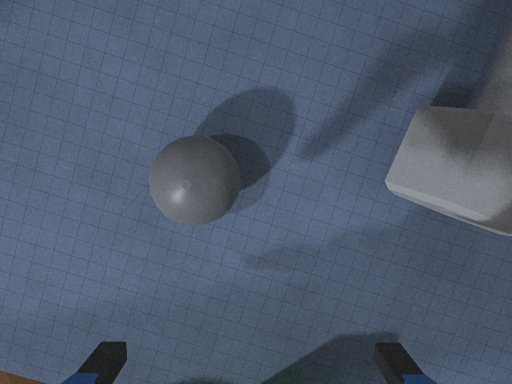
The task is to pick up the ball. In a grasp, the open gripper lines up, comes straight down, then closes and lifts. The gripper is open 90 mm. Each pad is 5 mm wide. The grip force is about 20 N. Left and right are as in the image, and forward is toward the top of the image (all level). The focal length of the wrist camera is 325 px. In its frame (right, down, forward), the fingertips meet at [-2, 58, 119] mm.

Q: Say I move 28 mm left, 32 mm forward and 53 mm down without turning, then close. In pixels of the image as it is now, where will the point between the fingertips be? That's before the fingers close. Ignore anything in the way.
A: [196, 230]

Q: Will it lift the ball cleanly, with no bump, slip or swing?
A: No.
